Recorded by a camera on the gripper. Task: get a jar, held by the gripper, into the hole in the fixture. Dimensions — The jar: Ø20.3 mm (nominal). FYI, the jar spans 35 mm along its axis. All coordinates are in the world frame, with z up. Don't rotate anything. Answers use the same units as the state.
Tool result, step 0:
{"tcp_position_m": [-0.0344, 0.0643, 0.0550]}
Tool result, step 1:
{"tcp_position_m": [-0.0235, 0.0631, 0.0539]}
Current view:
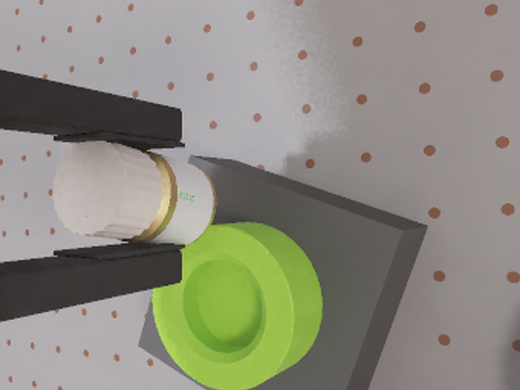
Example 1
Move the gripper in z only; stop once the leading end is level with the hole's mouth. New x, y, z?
[-0.0235, 0.0631, 0.0527]
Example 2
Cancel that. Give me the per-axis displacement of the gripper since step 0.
[0.0109, -0.0012, -0.0011]
